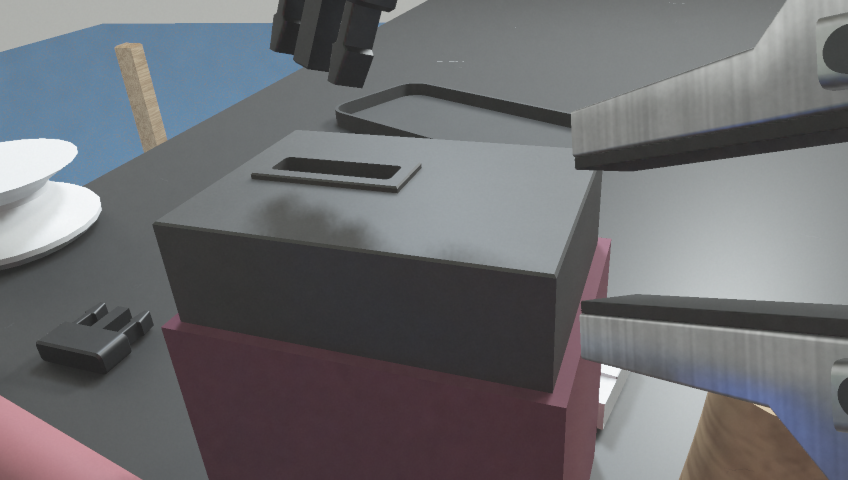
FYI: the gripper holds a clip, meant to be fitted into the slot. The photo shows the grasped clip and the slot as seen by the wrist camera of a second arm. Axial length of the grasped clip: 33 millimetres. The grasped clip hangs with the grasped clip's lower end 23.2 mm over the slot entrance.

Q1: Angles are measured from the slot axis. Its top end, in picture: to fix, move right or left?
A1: left
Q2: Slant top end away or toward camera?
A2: toward
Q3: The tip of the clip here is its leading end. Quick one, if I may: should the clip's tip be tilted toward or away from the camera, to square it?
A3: Away
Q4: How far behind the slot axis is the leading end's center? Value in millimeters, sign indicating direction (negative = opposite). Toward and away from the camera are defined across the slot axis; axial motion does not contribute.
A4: 4
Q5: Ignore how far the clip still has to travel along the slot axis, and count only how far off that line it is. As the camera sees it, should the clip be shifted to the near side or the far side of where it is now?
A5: the near side
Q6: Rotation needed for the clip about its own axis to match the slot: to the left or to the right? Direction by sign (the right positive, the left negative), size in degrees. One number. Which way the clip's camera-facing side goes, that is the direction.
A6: 28
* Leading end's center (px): [314, 67]
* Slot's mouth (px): [335, 167]
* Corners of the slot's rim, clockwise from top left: [269, 169], [287, 156], [403, 166], [389, 179]
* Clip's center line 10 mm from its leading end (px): [324, 23]
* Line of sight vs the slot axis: 69°
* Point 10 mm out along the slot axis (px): [329, 127]
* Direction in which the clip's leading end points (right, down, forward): [-0.28, 0.89, 0.36]
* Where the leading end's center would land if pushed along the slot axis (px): [327, 162]
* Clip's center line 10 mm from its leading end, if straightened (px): [307, 22]
